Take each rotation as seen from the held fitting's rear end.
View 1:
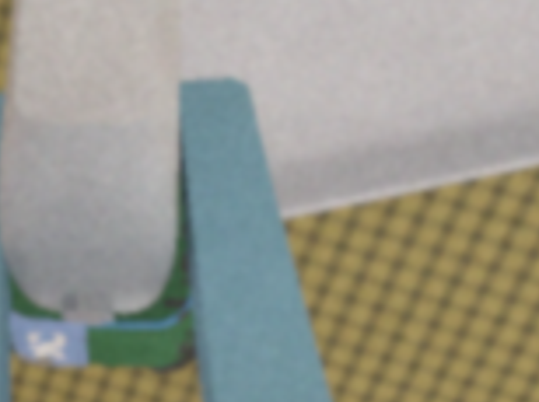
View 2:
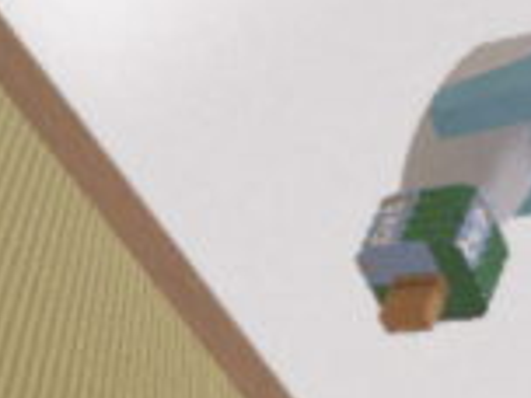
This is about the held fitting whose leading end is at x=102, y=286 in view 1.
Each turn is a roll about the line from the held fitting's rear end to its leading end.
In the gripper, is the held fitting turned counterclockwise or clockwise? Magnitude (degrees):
clockwise, 6°
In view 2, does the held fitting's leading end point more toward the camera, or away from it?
toward
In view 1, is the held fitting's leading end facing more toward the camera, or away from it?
away
